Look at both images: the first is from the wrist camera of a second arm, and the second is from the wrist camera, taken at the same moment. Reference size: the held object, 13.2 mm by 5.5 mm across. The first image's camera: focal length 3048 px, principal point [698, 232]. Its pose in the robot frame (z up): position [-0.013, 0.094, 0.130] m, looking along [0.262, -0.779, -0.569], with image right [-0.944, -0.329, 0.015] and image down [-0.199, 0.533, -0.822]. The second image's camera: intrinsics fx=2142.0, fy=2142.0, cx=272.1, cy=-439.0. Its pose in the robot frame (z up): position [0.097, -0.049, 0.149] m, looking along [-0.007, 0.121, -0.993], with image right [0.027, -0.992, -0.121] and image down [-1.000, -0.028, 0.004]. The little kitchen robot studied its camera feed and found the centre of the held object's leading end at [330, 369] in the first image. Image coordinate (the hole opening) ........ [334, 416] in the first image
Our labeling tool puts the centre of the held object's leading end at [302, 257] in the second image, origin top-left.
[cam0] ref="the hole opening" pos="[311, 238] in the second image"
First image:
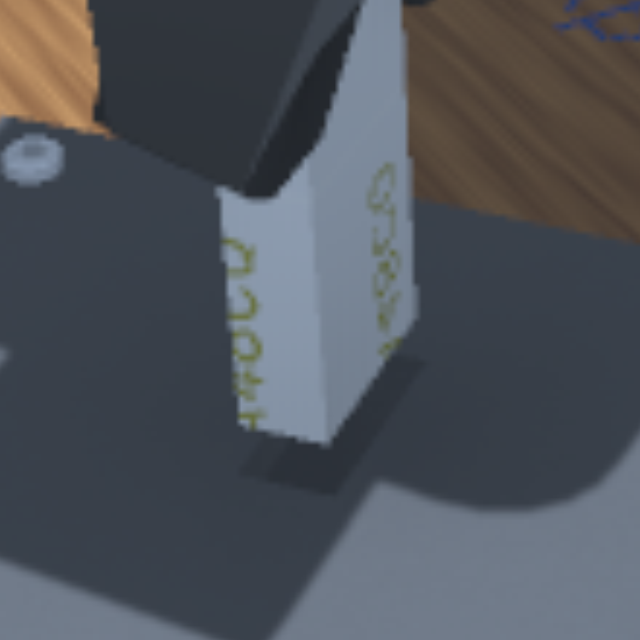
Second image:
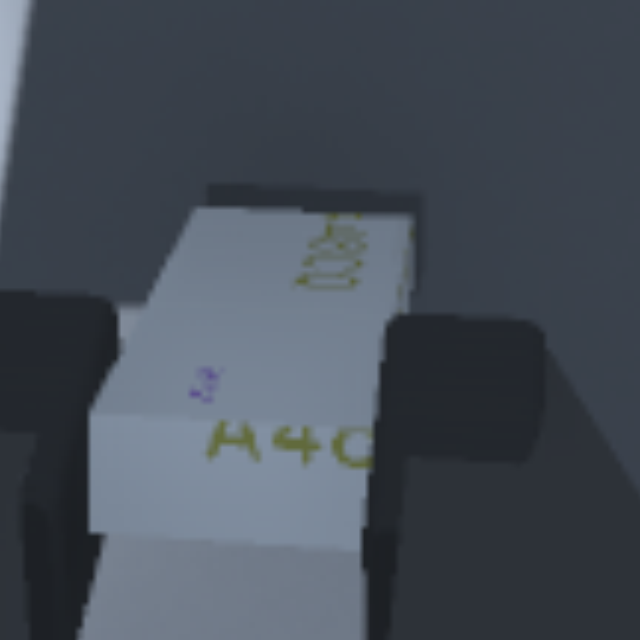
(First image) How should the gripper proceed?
It's lined up and straight, so slide it straight in.

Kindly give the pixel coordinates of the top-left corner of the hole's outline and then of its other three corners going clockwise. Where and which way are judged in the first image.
[333, 340], [427, 361], [334, 497], [236, 474]

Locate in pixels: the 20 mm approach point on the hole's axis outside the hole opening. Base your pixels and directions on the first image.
[315, 137]

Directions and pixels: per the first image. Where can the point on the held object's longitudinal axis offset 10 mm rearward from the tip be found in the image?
[320, 231]

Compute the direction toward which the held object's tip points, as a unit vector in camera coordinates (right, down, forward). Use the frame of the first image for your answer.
[-0.02, 0.82, 0.57]

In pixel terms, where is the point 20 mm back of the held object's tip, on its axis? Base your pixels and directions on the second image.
[261, 384]

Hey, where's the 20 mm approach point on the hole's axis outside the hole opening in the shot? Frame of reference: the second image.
[272, 357]

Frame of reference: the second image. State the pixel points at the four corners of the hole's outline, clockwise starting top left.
[201, 182], [423, 193], [421, 294], [200, 282]

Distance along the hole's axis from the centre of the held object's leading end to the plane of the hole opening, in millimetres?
3.6 mm

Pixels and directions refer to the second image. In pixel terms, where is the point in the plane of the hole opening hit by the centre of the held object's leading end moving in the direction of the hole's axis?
[308, 238]

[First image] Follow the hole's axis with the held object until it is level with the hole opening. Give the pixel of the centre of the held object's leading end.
[333, 417]
